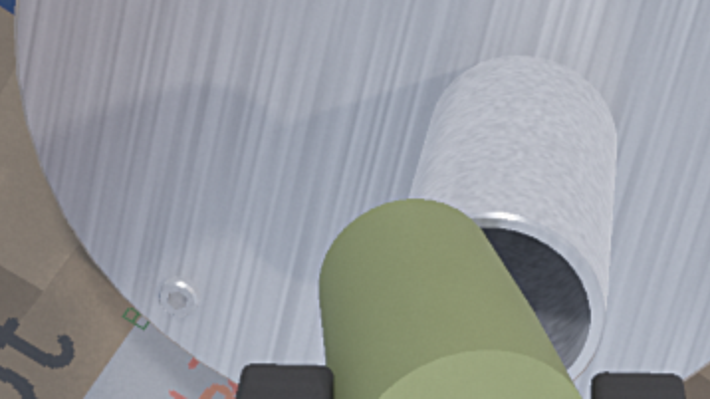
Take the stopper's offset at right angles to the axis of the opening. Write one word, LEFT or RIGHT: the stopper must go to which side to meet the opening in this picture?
RIGHT
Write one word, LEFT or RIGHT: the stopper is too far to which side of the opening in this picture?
LEFT
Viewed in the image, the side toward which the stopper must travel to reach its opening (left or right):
Right
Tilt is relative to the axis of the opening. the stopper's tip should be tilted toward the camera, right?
yes
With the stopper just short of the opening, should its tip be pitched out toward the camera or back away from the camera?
Out toward the camera
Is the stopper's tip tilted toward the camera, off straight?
No.
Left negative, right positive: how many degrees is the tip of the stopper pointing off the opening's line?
-17°
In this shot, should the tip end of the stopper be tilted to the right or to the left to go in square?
It should be tilted to the right.
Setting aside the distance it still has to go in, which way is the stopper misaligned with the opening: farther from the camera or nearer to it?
Nearer
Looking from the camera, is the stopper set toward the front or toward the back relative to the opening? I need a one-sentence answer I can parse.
It is set toward the front.
